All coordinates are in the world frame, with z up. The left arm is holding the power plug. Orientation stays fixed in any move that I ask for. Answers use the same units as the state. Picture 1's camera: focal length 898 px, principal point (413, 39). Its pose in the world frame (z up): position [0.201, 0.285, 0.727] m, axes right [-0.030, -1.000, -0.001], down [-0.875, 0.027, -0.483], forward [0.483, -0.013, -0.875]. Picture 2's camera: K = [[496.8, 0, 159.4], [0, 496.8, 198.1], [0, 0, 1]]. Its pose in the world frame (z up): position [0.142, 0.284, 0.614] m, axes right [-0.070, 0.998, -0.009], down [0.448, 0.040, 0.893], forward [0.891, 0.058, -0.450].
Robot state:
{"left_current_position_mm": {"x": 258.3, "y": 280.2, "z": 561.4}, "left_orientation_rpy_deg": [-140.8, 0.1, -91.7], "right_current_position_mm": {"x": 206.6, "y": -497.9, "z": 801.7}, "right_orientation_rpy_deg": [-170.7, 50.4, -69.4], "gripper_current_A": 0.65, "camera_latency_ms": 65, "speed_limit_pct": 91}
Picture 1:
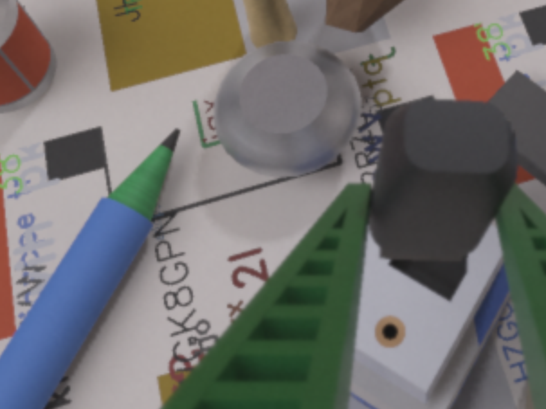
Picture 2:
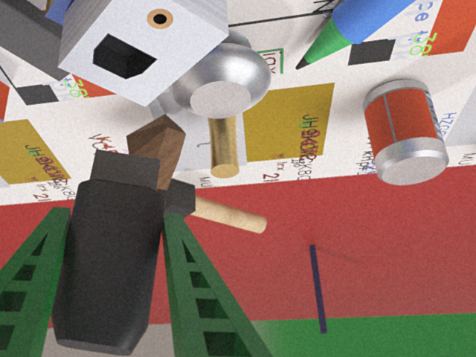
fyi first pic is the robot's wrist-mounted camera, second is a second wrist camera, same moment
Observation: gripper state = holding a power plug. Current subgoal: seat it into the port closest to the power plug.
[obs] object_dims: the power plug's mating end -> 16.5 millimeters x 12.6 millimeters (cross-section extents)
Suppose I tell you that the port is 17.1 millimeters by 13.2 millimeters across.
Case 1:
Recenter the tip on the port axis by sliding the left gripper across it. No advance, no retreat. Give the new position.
{"x": 263.3, "y": 276.7, "z": 561.4}
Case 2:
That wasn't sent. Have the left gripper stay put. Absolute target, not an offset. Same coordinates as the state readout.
{"x": 258.3, "y": 280.2, "z": 561.4}
